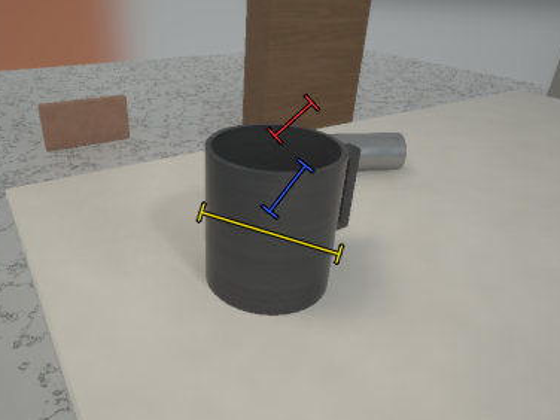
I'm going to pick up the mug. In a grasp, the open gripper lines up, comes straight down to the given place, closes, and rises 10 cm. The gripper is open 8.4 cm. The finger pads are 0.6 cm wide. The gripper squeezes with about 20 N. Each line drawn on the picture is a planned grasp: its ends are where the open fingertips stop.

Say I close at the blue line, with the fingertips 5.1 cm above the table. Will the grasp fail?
No
